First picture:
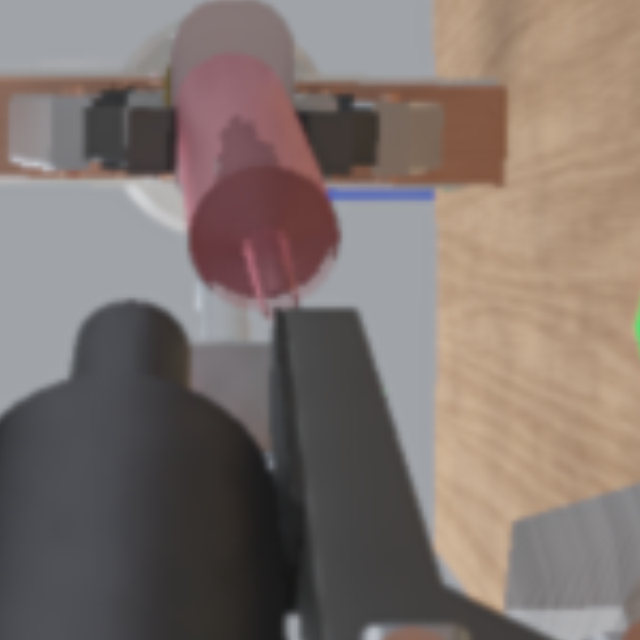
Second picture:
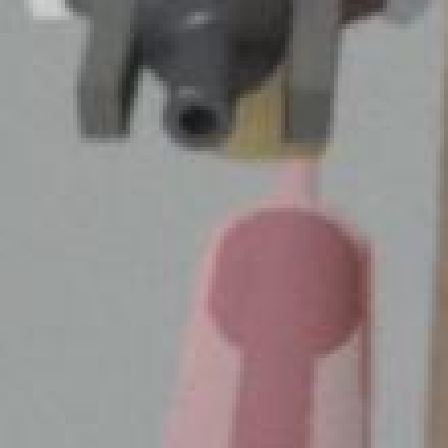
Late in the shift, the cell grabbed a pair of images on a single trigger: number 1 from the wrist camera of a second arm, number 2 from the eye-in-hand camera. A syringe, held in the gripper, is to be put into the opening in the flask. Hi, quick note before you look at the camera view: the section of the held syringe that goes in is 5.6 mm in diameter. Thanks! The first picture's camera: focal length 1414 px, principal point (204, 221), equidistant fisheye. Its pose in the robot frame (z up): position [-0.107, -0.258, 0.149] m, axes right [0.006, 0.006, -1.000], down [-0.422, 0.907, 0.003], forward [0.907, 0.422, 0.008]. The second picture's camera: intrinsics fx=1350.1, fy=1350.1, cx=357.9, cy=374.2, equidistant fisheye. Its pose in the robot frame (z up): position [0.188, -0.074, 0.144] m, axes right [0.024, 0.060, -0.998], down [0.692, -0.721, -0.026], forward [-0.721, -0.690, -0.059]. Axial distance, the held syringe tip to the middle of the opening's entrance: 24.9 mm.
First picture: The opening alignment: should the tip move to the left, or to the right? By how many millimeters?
left, 16 mm

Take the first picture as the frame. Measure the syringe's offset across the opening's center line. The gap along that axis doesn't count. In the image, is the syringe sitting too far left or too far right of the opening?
Right

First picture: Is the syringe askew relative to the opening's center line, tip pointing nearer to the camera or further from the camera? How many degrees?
nearer, 7°

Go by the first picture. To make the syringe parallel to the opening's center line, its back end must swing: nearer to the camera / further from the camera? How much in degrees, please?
nearer, 7°

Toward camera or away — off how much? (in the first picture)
9 mm away from the camera.
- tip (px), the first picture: (280, 306)
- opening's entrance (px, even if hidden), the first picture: (132, 349)
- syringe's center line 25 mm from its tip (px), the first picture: (263, 237)
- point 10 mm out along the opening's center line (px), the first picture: (136, 301)
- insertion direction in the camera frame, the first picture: [0.00, 0.42, -0.91]
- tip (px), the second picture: (299, 170)
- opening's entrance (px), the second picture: (198, 121)
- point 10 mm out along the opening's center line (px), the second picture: (192, 158)
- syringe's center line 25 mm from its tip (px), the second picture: (288, 269)
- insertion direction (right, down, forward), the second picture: [-0.01, -0.69, 0.72]
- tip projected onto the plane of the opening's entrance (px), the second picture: (303, 76)
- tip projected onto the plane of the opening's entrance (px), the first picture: (293, 424)
